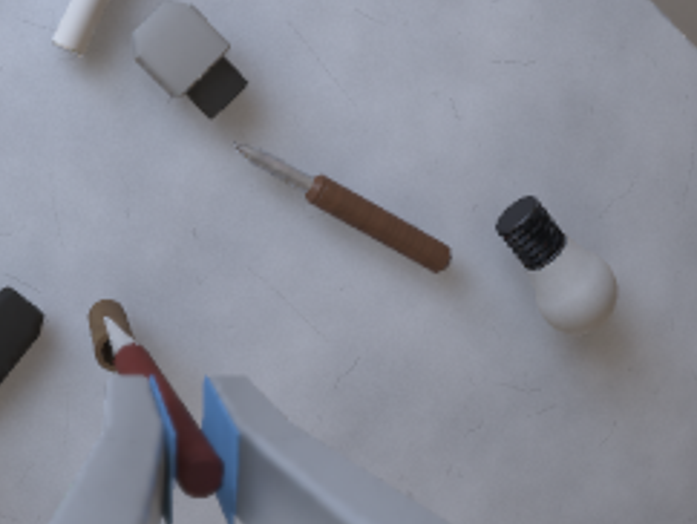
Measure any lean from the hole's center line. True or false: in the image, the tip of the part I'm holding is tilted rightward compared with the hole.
False
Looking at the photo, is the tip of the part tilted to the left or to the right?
To the left.
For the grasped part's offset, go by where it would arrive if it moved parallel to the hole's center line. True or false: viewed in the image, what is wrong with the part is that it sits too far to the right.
False
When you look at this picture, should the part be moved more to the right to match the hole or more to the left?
right
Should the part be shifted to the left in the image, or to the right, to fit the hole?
It should be shifted to the right.
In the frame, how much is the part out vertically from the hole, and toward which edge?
13.2 mm, toward the top edge
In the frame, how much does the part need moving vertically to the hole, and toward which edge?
13.2 mm, toward the bottom edge
